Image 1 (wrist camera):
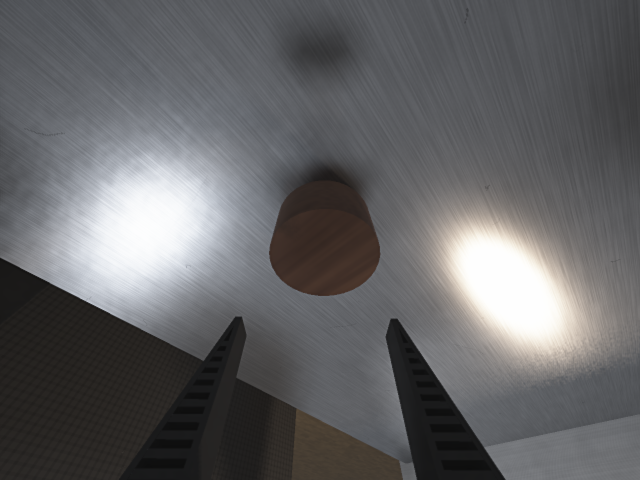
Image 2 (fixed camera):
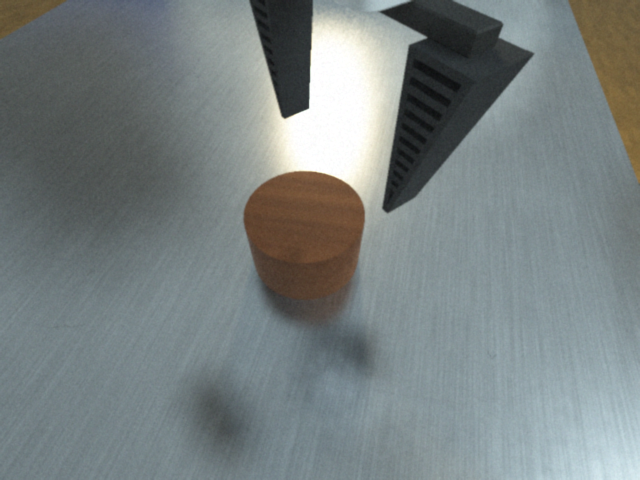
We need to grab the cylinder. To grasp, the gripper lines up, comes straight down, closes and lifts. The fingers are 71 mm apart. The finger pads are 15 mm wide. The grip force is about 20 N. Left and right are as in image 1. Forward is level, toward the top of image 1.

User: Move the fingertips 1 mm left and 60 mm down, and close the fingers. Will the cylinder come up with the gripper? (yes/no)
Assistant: yes

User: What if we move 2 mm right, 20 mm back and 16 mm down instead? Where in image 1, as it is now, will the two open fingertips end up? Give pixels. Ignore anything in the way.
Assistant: (259, 324) and (380, 325)

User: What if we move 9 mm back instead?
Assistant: (247, 336) and (385, 338)

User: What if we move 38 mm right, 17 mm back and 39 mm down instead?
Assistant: (321, 290) and (428, 292)

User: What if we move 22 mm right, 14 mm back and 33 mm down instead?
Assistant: (295, 295) and (407, 297)

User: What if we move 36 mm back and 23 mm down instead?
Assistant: (262, 330) and (371, 331)

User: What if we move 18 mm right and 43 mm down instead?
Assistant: (290, 267) and (401, 269)

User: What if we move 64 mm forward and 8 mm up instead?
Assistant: (204, 224) and (423, 227)
